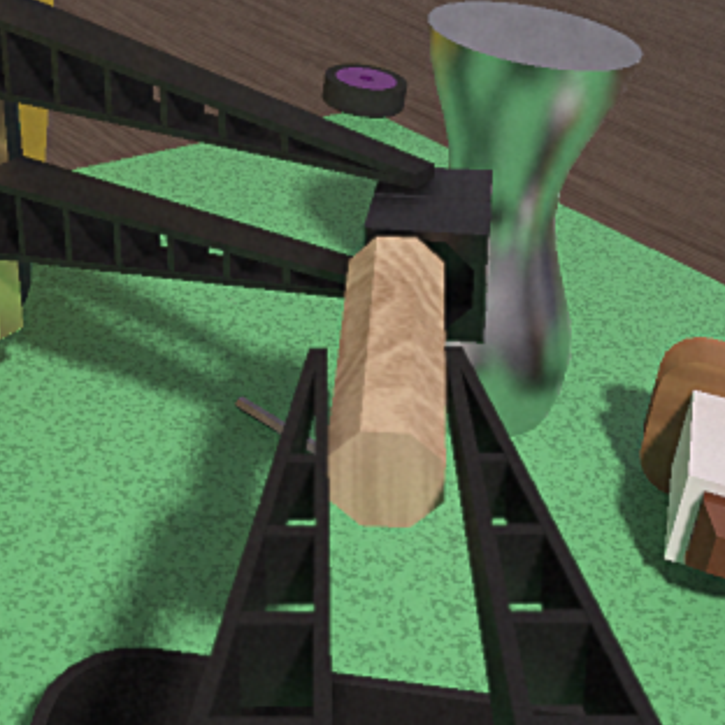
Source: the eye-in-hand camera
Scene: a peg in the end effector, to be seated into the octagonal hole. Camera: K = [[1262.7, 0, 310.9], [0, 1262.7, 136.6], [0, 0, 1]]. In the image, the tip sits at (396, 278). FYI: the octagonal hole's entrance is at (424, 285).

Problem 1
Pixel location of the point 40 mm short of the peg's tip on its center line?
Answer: (387, 433)
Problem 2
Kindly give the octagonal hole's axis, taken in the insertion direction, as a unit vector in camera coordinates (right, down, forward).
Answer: [0.16, -0.32, 0.93]
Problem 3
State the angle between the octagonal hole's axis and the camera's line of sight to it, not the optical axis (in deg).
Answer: 26°
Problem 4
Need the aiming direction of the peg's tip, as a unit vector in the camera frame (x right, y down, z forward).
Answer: [0.09, -0.42, 0.90]
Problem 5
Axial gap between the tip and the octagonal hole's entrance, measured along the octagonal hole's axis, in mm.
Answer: 1.2 mm
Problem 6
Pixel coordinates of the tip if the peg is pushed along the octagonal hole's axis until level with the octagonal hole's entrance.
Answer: (396, 275)
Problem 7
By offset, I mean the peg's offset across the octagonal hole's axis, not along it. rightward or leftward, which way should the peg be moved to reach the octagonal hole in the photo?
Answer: rightward
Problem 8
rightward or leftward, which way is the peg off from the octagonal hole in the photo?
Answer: leftward
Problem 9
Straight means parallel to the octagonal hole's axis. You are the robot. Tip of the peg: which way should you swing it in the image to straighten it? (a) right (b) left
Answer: a
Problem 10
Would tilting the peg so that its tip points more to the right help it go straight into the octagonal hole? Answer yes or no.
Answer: yes
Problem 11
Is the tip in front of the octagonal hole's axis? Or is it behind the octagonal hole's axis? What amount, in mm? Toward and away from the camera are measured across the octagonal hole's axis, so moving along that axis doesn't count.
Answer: In front, 0.9 mm
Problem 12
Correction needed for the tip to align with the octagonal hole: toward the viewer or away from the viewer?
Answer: Away
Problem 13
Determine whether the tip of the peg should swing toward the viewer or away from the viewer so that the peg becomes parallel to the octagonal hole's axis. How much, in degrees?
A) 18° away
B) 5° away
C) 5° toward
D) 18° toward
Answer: B
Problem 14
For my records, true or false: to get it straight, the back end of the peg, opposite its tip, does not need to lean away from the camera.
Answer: True
